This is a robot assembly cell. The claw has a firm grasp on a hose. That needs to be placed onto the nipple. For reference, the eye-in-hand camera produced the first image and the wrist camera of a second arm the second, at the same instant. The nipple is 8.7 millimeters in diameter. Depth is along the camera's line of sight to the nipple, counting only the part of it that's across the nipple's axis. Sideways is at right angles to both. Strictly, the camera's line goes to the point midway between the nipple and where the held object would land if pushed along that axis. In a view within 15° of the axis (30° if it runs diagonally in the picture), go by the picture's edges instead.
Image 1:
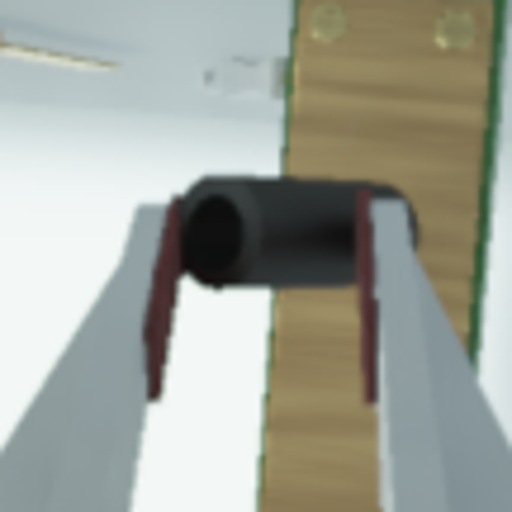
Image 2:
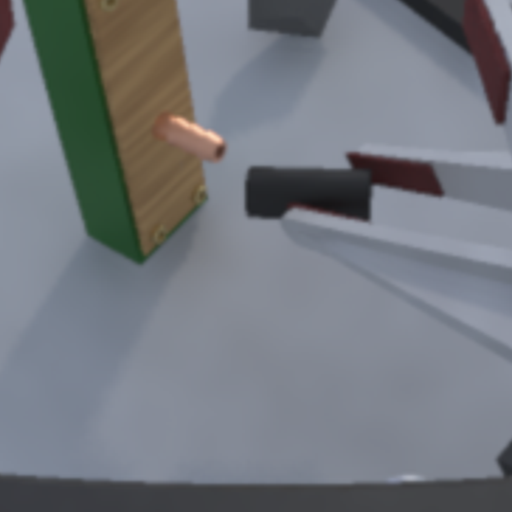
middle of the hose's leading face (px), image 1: x=376, y=234
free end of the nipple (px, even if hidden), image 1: x=351, y=259
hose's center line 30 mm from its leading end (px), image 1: x=233, y=232
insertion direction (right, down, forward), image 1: [0.16, -0.04, 0.99]
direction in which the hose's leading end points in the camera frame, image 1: [0.60, 0.00, 0.80]
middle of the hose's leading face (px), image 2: x=248, y=192
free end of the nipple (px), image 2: x=219, y=151
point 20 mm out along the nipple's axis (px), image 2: x=278, y=178
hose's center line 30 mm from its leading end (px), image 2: x=358, y=195
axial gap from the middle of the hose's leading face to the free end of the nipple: 13.4 mm
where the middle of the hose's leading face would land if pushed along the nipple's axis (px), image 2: x=210, y=173
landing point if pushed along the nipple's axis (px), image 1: x=387, y=232
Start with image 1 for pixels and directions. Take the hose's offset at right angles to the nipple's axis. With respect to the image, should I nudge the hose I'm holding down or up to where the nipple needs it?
down
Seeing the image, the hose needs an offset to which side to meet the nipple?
The left
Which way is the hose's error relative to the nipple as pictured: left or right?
Right
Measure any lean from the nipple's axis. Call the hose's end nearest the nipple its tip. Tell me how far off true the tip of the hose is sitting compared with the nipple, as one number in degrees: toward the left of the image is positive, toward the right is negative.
-28°
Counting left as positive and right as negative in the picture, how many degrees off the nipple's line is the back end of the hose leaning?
28°
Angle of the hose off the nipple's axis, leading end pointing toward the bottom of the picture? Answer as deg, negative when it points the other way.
1
